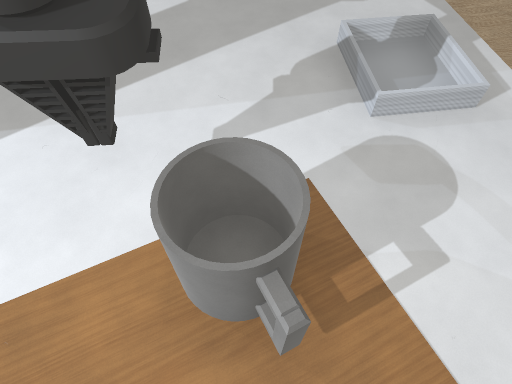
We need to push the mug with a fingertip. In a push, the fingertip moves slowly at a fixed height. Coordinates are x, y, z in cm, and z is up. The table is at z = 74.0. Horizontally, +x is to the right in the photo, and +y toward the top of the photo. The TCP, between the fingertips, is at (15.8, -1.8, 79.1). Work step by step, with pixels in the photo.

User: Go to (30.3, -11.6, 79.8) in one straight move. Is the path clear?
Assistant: Path of the gripper's tip: (102, 136) to (344, 273)
Height above the table: 5.1 cm to 5.8 cm
After 5.4 cm, a finger hits the mug at (180, 153).
Answer: No
